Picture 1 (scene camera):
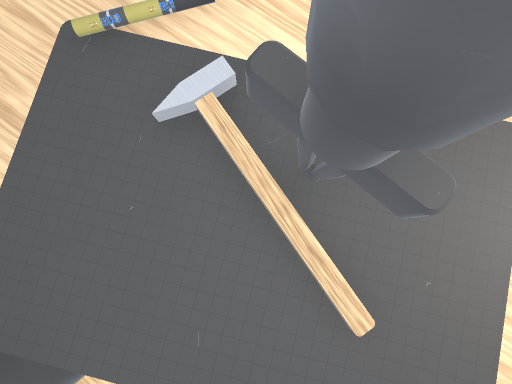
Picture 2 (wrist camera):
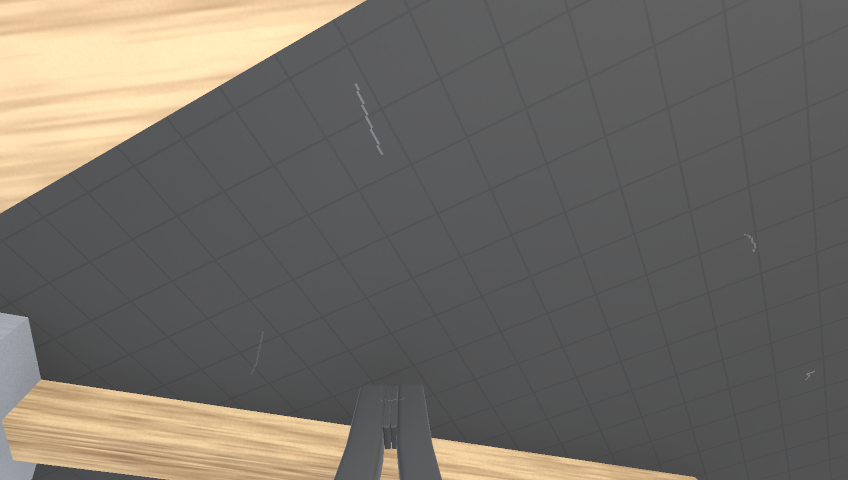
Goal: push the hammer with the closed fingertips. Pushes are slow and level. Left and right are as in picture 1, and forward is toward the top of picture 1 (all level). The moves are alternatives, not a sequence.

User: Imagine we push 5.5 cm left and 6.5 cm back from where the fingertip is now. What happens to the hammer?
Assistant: It slides, and turns clockwise by about 25° (seen from above).

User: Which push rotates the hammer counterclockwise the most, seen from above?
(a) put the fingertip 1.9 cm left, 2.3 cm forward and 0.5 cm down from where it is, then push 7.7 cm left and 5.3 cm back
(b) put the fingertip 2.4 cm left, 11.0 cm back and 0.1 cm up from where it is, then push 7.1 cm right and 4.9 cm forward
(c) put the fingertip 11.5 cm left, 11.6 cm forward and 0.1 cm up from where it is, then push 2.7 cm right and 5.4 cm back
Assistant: (b)

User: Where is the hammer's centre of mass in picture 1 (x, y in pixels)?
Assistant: (213, 108)
